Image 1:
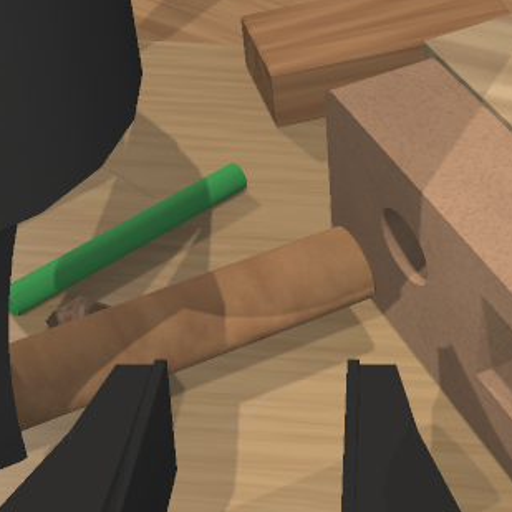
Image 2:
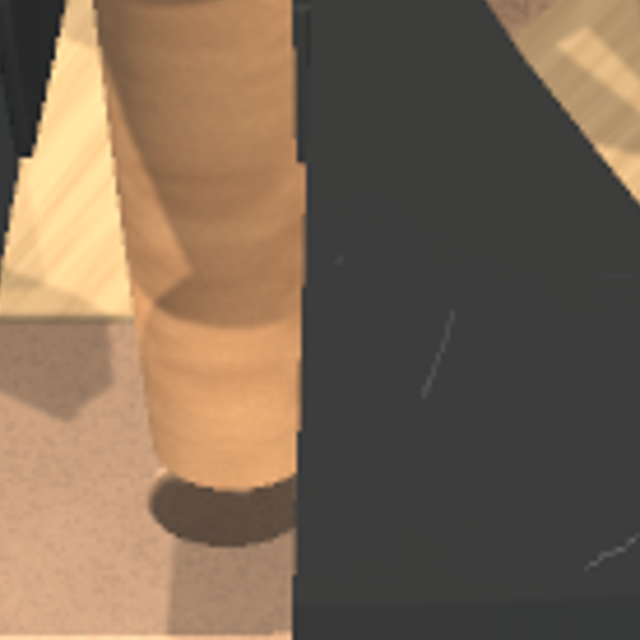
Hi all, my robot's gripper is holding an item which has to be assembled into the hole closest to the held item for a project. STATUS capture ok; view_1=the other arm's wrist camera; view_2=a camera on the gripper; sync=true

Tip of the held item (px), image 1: (356, 260)
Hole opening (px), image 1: (404, 246)
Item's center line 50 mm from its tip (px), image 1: (92, 358)
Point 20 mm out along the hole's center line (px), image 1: (305, 283)
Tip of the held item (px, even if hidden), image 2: (233, 444)
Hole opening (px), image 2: (229, 495)
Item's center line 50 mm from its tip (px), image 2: (204, 83)
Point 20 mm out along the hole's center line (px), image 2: (219, 383)
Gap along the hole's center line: 9 mm
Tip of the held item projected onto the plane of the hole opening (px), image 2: (238, 494)
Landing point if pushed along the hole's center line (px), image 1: (401, 244)
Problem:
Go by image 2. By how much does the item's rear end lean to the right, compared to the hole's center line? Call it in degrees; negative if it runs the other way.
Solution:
0
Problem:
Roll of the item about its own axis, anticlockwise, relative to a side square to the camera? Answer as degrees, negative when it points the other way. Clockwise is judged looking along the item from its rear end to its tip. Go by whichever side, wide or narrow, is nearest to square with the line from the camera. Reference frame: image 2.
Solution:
-7
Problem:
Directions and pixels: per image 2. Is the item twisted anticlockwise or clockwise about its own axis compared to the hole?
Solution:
Clockwise
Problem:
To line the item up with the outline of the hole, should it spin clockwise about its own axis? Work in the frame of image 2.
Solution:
No
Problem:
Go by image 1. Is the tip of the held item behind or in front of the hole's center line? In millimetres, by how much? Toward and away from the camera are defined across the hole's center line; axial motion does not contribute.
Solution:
Behind, 1 mm
